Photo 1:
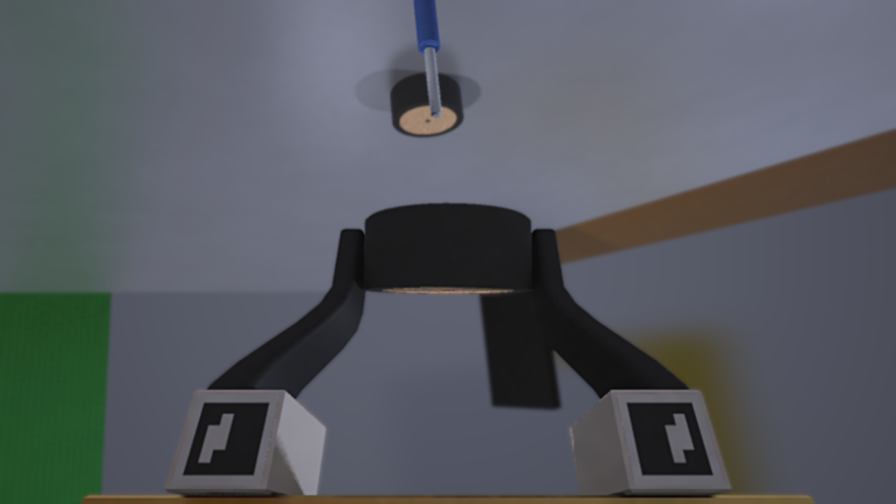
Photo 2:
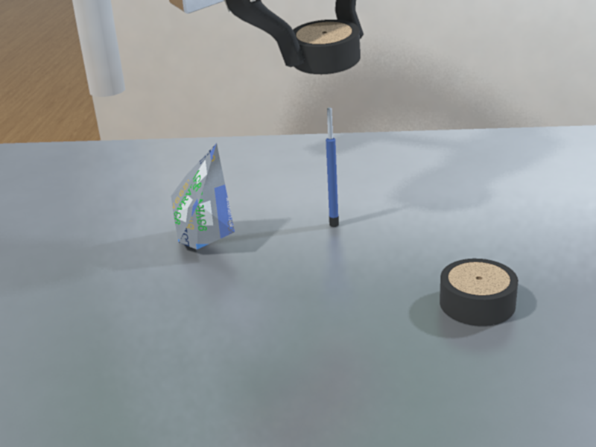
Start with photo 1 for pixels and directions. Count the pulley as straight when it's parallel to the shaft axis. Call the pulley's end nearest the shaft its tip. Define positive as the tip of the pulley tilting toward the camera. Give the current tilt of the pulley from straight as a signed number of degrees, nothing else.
4
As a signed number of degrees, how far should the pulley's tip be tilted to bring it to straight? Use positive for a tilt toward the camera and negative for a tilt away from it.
-4°
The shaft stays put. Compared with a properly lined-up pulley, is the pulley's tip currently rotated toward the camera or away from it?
The tip is rotated 4° toward the camera.
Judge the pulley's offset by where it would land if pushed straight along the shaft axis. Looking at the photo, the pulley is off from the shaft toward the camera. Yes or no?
Yes
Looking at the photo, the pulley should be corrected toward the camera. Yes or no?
No
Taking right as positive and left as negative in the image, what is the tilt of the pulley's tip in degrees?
6°
